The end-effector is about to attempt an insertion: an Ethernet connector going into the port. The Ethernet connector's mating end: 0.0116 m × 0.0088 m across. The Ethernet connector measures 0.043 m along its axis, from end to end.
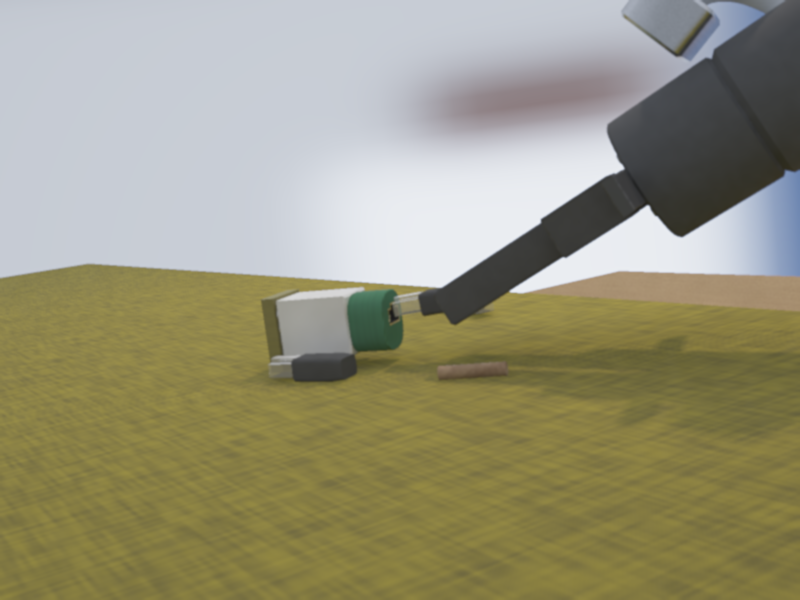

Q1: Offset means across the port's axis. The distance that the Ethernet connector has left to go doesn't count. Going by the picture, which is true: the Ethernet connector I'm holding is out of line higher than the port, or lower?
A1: higher
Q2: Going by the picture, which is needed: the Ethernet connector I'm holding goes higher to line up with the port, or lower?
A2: lower
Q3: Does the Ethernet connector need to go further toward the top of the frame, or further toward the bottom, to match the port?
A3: Further toward the bottom
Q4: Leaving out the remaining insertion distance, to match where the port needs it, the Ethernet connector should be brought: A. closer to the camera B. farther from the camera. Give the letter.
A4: B
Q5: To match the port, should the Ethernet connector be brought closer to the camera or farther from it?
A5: Farther
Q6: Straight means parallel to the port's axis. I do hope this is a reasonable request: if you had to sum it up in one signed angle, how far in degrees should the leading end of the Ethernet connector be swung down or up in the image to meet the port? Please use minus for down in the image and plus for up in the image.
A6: +6°
